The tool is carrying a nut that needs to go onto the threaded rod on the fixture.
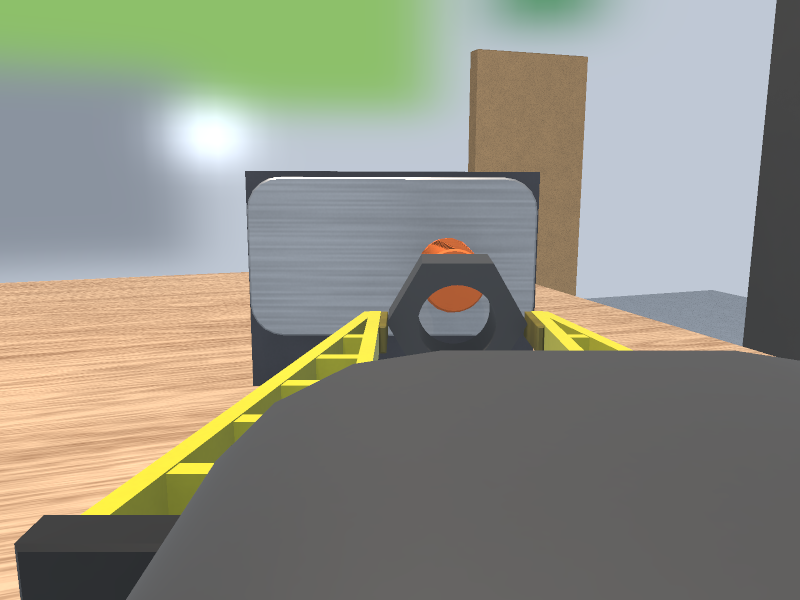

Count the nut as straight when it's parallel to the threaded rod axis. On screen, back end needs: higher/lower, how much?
Higher, 2°
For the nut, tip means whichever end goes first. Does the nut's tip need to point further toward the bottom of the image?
Yes
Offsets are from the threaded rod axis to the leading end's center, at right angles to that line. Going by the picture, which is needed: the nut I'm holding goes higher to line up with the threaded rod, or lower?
higher
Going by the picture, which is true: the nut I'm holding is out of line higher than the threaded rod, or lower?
lower
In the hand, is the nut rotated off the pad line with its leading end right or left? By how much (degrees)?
1 degree right
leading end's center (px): (453, 308)
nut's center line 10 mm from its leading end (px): (455, 317)
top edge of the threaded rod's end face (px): (454, 251)
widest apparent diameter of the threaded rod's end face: 61 px
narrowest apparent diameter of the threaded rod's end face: 59 px
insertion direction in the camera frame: [0.00, -0.18, 0.98]
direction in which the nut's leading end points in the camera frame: [0.02, -0.21, 0.98]
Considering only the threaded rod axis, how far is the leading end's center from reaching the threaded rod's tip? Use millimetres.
Can't tell exactly when looking along the axis: roughly 0 to 15 mm. A side view would help.
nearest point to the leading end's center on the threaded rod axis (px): (456, 286)
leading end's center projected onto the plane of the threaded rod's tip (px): (451, 302)
